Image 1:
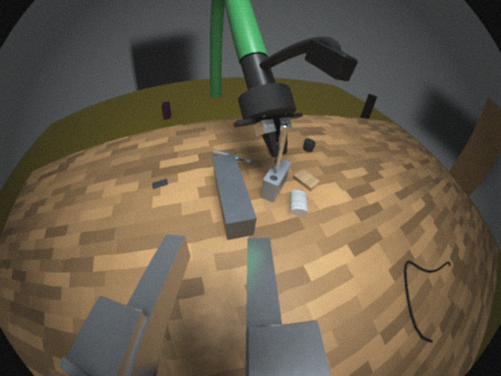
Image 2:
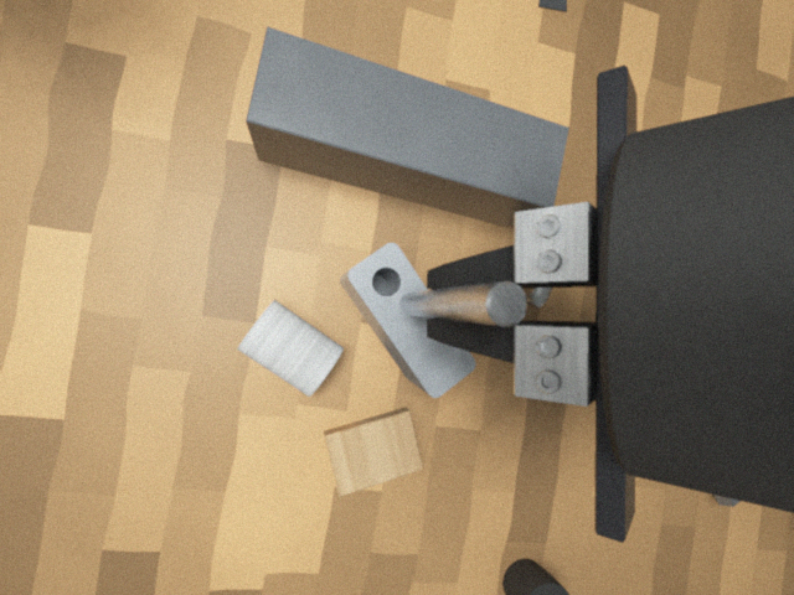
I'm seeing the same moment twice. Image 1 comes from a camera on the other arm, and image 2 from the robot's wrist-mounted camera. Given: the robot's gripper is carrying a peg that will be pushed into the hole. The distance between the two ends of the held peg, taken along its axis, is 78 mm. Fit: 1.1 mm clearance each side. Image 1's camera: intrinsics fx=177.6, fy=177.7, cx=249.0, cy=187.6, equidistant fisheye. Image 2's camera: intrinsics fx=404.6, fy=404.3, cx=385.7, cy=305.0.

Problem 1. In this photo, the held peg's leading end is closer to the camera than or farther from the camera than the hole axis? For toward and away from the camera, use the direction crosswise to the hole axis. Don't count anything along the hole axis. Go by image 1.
farther
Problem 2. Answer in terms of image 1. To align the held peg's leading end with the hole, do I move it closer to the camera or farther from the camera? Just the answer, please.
closer
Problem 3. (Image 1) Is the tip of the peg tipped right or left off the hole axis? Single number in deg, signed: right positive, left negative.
0
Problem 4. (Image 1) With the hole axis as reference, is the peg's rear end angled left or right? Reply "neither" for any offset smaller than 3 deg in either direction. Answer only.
neither
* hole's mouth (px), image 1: (273, 177)
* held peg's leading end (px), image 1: (275, 172)
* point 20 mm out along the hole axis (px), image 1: (276, 167)
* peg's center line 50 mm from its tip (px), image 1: (281, 143)
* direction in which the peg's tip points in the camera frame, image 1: [-0.07, 0.68, 0.73]
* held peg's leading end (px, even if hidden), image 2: (410, 303)
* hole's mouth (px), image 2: (386, 281)
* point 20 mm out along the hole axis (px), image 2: (398, 278)
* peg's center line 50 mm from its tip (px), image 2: (457, 304)
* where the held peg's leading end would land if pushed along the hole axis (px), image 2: (410, 303)
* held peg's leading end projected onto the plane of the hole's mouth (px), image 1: (275, 172)
